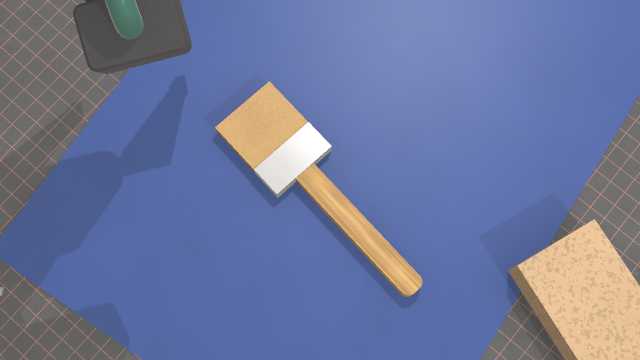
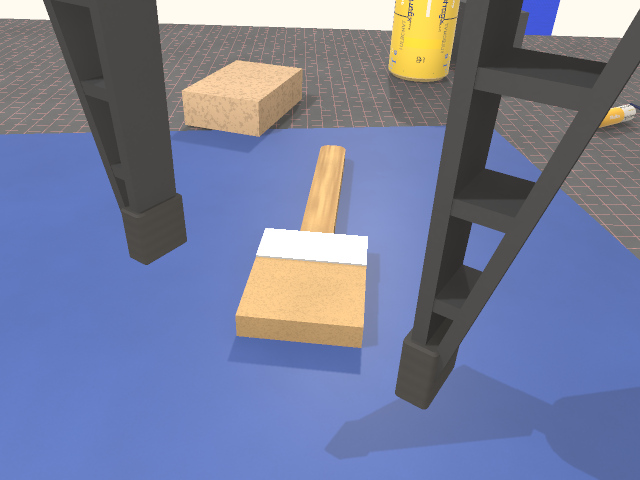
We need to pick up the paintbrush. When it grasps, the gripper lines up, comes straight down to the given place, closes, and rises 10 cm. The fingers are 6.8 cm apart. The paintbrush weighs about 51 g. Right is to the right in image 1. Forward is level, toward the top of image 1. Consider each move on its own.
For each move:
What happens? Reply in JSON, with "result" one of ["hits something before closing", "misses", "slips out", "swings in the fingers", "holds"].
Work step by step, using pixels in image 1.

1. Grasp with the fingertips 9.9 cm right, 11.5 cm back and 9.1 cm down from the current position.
Open fingertips: (253, 192) and (339, 172)
Their height above the table: -0.2 cm
Way in: a finger hits the table at (254, 200).
Answer: {"result": "hits something before closing"}

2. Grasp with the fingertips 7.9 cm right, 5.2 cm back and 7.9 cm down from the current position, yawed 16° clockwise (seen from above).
Open fingertips: (226, 97) and (314, 101)
Their height above the table: 0.9 cm
Way in: clear.
The fingers overlap it by 0.3 cm from their tips.
They meet a corner or a slope.
That's too steep for friction to hold.
Answer: {"result": "slips out"}

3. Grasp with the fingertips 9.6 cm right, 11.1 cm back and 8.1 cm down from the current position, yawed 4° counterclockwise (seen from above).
Open fingertips: (249, 188) and (334, 161)
Their height above the table: 0.7 cm
Way in: clear.
The fingers overlap it by 0.6 cm from their tips.
Width at the pads: 4.6 cm
Once gripped, the pads press on it about 25° from head-on.
Weight: about 51 g
Center of mass: (305, 173), 0.8 cm horizontally from the middle of where it's gripped
The pads can hold that.
Answer: {"result": "holds"}

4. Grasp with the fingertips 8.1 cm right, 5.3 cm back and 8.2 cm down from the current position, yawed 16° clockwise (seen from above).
Open fingertips: (230, 100) and (318, 103)
Their height above the table: 0.6 cm
Way in: clear.
The fingers overlap it by 0.6 cm from their tips.
They meet a corner or a slope.
That's too steep for friction to hold.
Answer: {"result": "slips out"}

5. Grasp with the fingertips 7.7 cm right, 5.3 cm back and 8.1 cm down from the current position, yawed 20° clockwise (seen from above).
Open fingertips: (226, 97) and (313, 106)
Their height above the table: 0.7 cm
Way in: clear.
The fingers overlap it by 0.5 cm from their tips.
They meet a corner or a slope.
That's too steep for friction to hold.
Answer: {"result": "slips out"}
